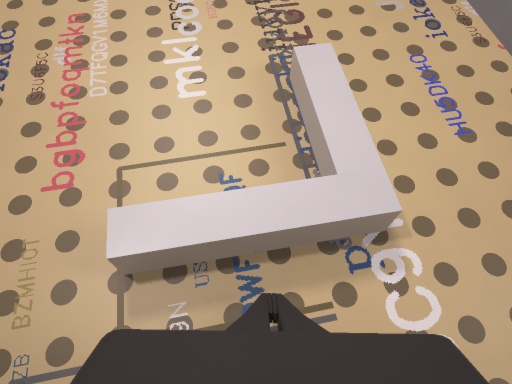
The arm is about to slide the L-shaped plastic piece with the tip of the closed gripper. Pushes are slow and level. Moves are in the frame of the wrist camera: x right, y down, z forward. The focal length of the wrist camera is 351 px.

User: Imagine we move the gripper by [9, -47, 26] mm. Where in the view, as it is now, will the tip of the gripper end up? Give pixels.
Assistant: [284, 206]

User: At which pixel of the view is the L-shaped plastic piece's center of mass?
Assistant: [289, 172]

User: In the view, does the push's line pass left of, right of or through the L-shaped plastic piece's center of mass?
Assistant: Through it

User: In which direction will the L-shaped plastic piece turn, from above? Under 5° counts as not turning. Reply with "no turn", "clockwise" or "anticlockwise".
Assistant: no turn
